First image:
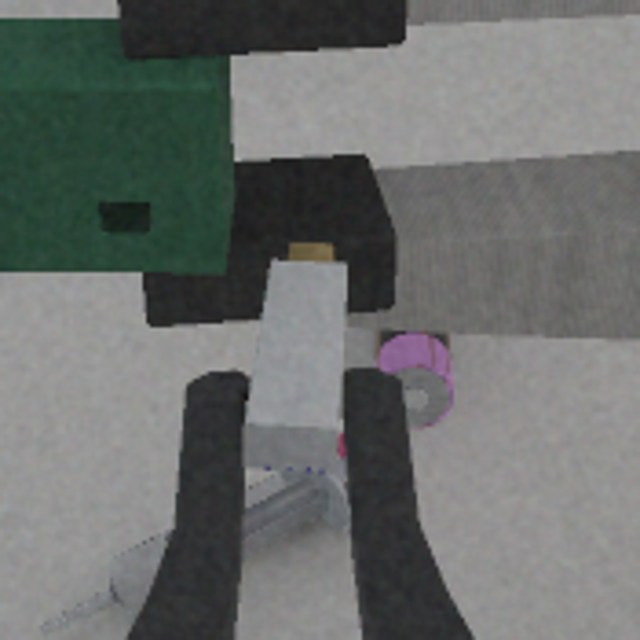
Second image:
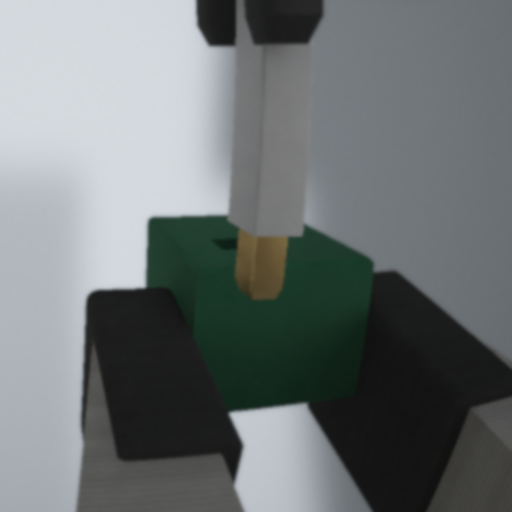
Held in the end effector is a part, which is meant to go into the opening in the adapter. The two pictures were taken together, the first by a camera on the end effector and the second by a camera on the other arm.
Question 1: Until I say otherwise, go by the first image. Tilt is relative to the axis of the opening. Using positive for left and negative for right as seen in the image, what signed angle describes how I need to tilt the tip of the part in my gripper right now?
3°
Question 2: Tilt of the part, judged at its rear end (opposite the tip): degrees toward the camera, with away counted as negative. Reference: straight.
2°
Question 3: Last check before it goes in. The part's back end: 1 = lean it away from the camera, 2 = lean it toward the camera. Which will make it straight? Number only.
1
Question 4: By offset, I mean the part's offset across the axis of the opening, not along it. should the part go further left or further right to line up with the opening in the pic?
further left
